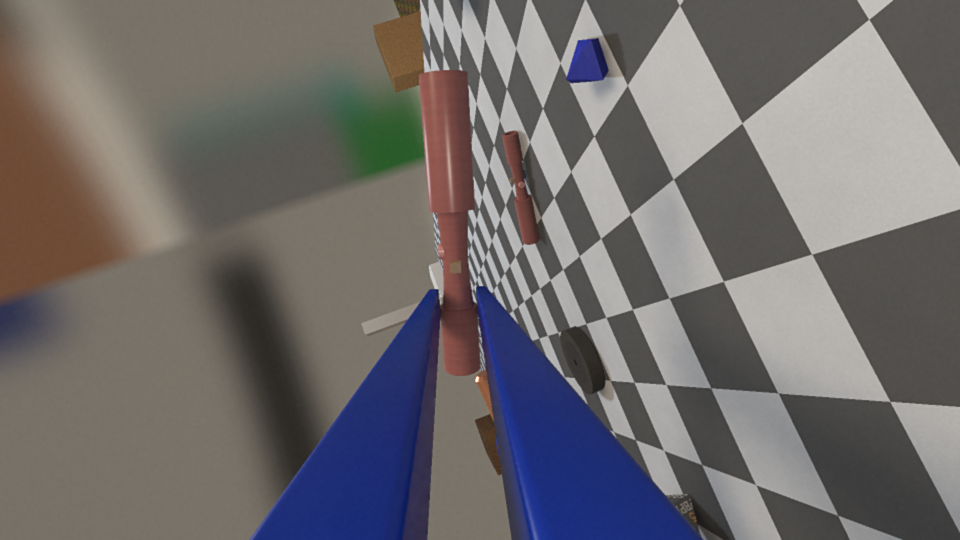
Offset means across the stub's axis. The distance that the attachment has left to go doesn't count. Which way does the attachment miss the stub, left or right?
left

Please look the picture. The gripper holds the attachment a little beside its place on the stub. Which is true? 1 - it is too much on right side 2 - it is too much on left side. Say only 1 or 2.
2

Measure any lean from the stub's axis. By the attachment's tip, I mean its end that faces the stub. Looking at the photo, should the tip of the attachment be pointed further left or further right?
It should be pointed further right.

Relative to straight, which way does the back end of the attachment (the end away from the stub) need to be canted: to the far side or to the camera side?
Far side

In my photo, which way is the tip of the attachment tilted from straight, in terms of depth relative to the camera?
Away from the camera

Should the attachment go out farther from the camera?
Yes
